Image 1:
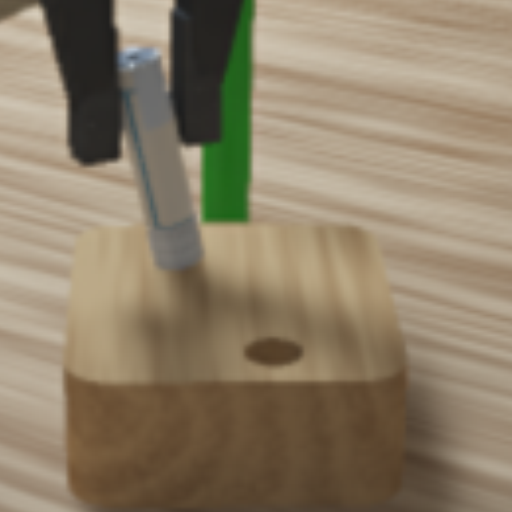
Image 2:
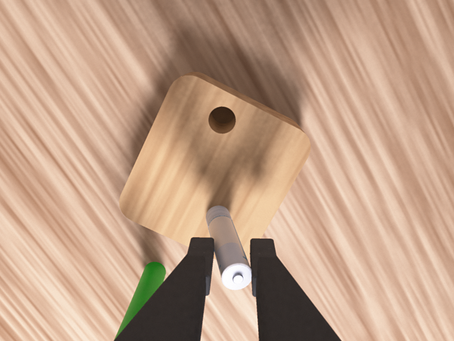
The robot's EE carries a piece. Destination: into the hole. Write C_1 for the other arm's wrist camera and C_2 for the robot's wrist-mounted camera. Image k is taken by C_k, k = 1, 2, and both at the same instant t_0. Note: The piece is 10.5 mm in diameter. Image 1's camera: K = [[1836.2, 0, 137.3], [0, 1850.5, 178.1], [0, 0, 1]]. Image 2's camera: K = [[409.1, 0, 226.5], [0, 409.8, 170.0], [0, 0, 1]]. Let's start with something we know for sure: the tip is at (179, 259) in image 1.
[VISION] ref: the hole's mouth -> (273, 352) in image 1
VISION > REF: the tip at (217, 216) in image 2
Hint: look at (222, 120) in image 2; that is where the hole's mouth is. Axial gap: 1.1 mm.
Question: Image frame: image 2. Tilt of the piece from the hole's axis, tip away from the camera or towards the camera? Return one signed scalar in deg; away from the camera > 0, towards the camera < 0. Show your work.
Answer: Tip at (217, 216)
30 mm back along its center line: (229, 254)
If it were straight, that would be at (214, 249)
The difference has a component of 4.2 px away from the camera
At about 2.51 px/mm, that's 4.2 / 2.51 = 1.7 mm
Its back end leans asin(1.7 / 30) = 3° that way, so its tip points towards the camera
Answer: -3
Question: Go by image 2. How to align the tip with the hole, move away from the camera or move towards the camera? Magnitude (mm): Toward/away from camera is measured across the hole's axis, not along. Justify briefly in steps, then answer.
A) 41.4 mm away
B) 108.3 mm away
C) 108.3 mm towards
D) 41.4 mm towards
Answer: Image 2: tip at (217, 216), hole at (222, 120)
Image 1: tip at (179, 259), hole at (273, 352)
Let g be the gap along the axis, d the offset away from image 2's camera, and s the offset to the right in image 2
s ≈ 2.7 mm
In image 2 it looks 40.6 mm out along the axis: 0.17 g + 0.98 d - 0.05 s = 40.6
In image 1 it looks 18.1 mm out along the axis: 0.88 g + 0.43 d - 0.19 s = 18.1
Solving: g = 0.9 mm, d = 41.4 mm
Answer: D
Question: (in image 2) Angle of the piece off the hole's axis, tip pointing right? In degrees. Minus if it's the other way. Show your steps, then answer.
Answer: Tip at (217, 216)
30 mm back along its center line: (229, 254)
If it were straight, that would be at (214, 249)
The difference has a component of 15.9 px right
At about 2.78 px/mm, that's 15.9 / 2.78 = 5.7 mm
Its back end leans asin(5.7 / 30) = 11° that way, so its tip points left
Answer: -11
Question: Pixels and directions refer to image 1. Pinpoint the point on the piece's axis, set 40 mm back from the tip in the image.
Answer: (137, 75)
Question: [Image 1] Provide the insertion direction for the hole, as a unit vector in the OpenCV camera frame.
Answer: [0.02, 0.92, 0.38]
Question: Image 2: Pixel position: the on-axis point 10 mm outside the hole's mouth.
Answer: (221, 124)
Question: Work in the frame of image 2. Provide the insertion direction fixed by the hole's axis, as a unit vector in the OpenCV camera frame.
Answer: [0.02, -0.28, 0.96]
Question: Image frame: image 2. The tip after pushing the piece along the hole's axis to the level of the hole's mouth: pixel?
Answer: (217, 215)
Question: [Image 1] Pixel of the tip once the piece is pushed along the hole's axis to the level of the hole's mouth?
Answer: (179, 264)
